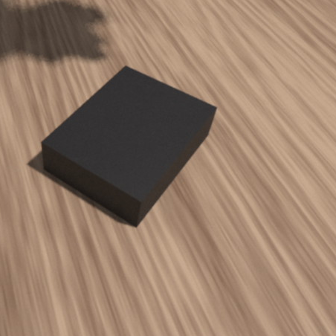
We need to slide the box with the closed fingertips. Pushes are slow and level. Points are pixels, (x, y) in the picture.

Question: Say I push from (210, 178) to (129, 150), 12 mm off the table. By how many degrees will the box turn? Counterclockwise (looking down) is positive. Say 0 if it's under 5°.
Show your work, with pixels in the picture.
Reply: In the picture, it goes mostly left.
The center of mass is at (130, 138).
The push's line passes below the center of mass.
Pushing left, below the center of mass, turns it clockwise.
Answer: -22
